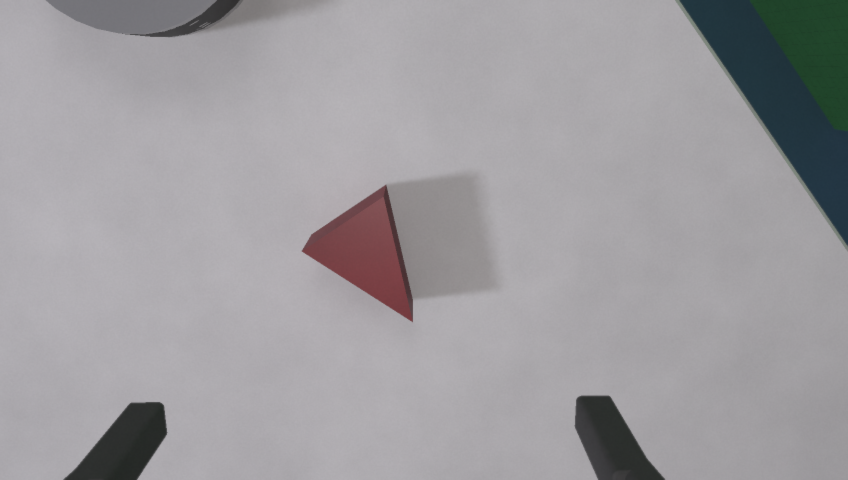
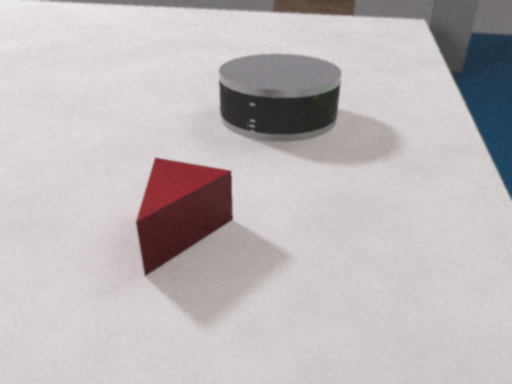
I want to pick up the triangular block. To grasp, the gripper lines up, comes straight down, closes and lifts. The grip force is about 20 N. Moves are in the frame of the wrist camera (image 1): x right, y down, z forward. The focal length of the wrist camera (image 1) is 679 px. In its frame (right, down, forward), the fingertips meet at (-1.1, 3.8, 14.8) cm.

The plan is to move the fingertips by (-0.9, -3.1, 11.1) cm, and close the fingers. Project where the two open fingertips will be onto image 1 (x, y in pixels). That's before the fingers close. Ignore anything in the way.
(254, 260) and (487, 257)

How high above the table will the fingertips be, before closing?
3.6 cm

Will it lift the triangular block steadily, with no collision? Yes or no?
No
